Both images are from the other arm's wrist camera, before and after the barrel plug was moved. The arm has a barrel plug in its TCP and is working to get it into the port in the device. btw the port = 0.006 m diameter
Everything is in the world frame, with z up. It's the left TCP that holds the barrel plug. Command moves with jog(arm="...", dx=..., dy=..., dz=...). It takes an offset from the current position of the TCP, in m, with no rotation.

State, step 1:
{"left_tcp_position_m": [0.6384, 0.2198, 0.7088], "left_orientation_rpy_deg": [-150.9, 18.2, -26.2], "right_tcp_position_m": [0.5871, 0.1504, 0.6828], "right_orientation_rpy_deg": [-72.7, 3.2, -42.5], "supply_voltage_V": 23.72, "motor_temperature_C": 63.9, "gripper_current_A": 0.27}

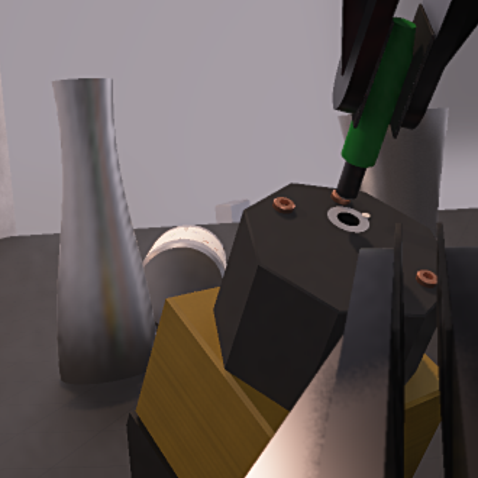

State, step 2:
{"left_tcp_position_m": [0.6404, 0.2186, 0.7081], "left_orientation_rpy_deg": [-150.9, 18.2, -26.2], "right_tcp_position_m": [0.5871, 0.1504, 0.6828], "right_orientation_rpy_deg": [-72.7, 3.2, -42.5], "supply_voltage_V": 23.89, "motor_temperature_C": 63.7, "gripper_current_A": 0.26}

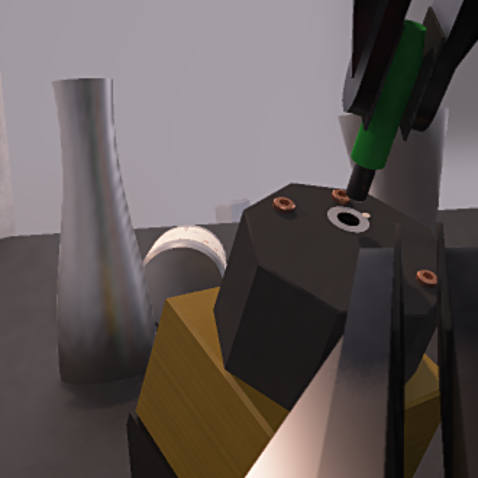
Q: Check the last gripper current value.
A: 0.26 A
